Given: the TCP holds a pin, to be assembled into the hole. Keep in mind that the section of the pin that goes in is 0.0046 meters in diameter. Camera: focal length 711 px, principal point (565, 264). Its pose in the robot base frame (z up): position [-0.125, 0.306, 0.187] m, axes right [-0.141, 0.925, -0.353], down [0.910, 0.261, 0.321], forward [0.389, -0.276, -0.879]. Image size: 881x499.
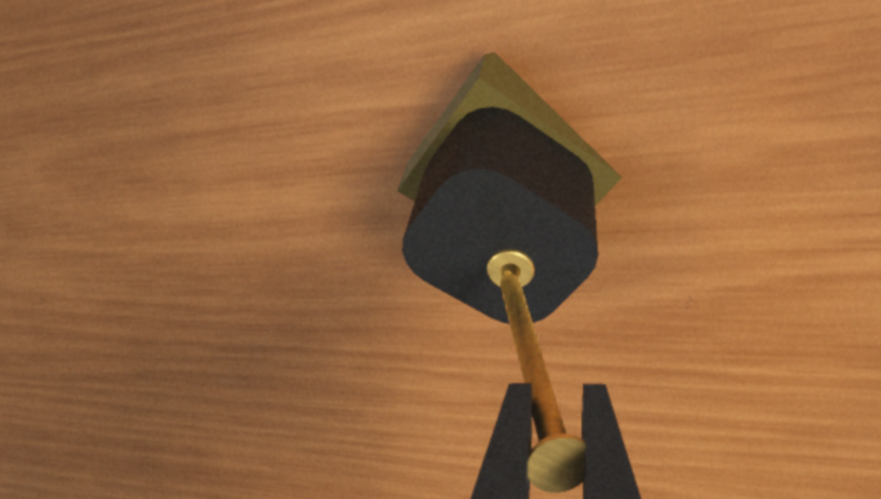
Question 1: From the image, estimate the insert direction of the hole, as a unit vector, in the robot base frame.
[-0.24, -0.38, -0.89]

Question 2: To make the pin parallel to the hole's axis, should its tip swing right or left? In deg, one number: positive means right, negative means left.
9

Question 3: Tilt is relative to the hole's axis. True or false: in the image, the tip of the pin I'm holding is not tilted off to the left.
False

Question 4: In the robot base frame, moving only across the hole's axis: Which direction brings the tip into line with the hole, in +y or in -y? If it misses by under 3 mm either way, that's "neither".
neither

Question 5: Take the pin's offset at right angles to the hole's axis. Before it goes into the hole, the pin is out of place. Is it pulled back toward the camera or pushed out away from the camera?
Pulled back

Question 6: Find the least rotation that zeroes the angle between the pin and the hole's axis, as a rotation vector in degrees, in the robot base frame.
[9, 13, -8]

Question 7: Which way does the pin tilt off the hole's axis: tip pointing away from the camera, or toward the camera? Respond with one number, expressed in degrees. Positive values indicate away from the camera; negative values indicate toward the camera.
14

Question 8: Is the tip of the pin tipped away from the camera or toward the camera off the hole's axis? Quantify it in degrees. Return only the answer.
Away, 14°

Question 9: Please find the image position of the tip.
(506, 271)

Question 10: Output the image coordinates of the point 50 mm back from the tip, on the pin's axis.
(538, 386)

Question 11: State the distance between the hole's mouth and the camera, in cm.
17.4 cm

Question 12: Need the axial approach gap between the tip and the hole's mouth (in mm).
3.0 mm

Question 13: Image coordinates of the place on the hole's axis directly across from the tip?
(509, 279)

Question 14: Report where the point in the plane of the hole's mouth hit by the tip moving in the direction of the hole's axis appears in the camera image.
(507, 263)

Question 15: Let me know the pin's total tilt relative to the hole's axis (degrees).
17°

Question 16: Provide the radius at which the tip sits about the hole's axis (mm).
2.5 mm
